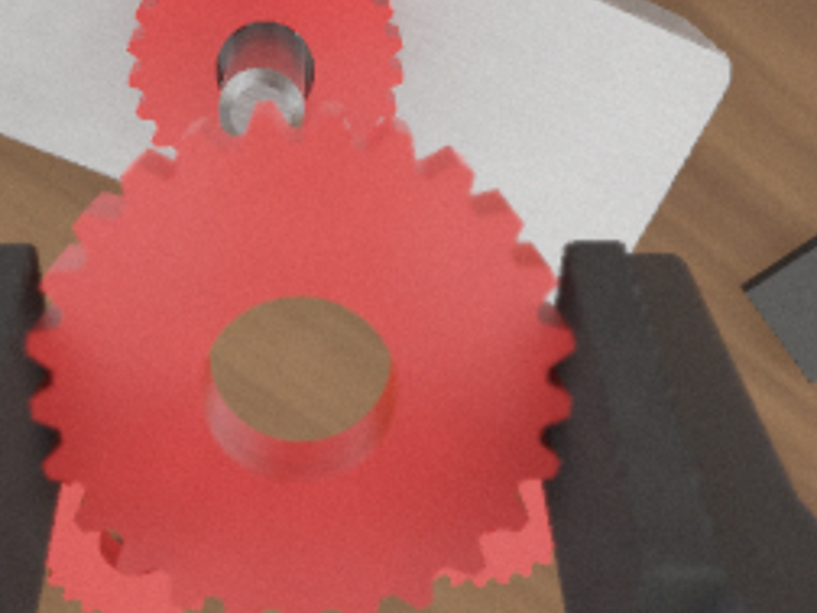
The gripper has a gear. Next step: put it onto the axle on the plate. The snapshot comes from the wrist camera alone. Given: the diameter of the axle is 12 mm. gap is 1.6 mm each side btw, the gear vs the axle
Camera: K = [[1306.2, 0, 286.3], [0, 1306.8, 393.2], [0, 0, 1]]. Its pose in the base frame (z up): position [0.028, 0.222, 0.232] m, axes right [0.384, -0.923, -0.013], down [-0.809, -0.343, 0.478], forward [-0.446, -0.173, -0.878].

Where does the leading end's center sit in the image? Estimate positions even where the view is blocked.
[300, 356]
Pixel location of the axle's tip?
[260, 114]
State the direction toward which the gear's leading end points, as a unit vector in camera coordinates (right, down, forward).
[0.02, -0.32, 0.95]
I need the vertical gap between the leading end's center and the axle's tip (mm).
78.1 mm
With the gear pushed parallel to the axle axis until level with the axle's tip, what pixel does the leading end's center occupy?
[302, 96]
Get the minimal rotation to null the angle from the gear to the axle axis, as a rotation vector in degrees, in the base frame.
[4, -9, 0]
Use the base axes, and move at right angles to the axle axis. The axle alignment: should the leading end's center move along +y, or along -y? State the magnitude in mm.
+y, 4.3 mm
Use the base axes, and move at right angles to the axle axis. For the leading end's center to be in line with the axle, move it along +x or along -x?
-x
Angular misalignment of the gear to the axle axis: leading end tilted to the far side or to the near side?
Far side
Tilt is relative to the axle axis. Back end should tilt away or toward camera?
away
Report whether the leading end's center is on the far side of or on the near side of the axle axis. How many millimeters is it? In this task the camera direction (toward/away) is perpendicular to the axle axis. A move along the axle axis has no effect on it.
Near side, 2.9 mm
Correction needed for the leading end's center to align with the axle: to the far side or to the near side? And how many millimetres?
Far side, 2.9 mm
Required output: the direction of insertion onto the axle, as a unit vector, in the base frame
[0.00, 0.00, -1.00]
